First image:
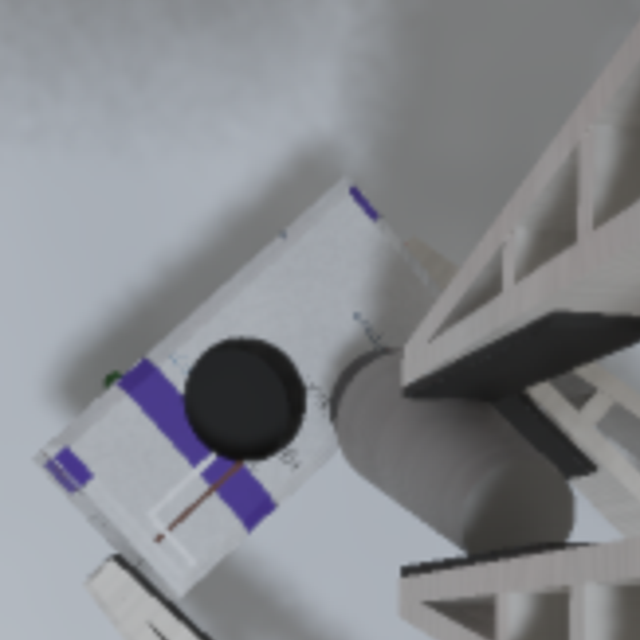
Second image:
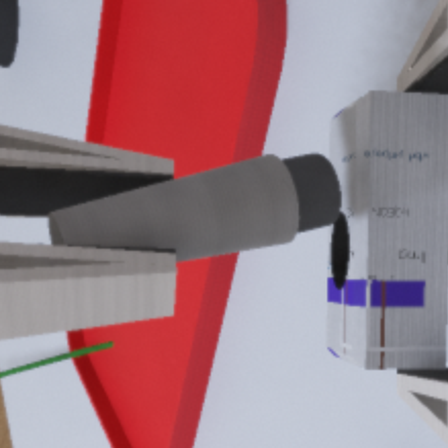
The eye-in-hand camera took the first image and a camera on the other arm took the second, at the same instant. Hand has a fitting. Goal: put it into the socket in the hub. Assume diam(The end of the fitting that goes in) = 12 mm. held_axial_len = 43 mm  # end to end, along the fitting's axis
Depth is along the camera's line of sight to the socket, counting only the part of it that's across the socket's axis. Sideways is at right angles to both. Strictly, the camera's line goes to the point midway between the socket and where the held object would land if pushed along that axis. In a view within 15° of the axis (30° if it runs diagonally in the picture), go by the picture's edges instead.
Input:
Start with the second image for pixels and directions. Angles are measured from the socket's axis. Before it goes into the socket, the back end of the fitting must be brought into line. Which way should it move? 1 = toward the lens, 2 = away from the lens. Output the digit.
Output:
2

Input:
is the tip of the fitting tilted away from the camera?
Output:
yes

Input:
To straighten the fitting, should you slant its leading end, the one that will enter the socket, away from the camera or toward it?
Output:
toward

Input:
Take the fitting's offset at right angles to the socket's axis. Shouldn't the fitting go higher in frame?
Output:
No

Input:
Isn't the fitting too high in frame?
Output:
Yes

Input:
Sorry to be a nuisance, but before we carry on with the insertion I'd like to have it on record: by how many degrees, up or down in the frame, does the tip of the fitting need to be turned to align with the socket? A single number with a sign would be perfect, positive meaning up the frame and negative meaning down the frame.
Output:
-13°

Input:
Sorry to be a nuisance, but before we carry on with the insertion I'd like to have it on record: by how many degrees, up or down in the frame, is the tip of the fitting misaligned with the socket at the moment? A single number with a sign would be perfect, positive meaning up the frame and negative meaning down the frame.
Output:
+13°

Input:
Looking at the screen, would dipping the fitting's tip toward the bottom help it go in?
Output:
Yes

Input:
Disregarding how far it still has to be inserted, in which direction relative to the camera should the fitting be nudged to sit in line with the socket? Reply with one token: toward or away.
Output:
away

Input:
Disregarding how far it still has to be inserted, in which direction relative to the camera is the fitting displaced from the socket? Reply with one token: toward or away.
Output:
toward
